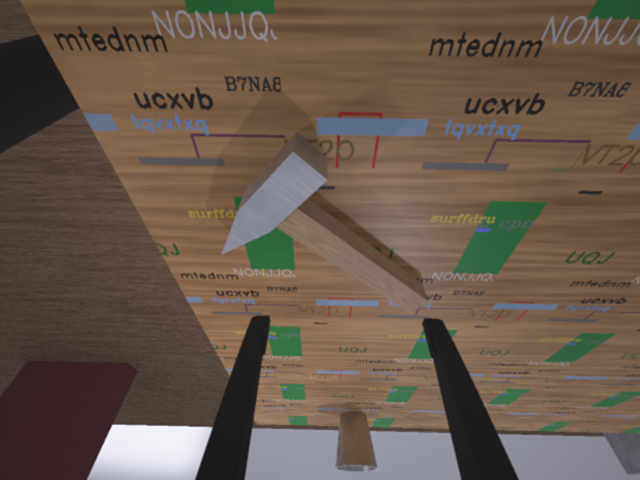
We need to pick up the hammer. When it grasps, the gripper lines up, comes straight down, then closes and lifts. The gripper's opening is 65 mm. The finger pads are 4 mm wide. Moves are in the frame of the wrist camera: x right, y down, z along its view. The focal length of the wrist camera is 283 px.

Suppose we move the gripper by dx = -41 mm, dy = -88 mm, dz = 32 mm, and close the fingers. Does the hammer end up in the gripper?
No

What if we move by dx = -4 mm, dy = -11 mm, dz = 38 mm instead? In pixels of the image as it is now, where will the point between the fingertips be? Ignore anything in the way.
[332, 280]

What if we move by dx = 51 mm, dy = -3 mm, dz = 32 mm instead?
[434, 296]

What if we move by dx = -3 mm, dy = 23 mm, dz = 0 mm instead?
[339, 372]

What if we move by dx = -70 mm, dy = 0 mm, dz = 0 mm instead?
[182, 319]

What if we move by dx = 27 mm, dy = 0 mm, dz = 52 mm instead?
[381, 295]

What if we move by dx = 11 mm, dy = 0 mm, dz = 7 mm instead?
[369, 314]

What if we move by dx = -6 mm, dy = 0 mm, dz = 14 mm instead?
[330, 310]
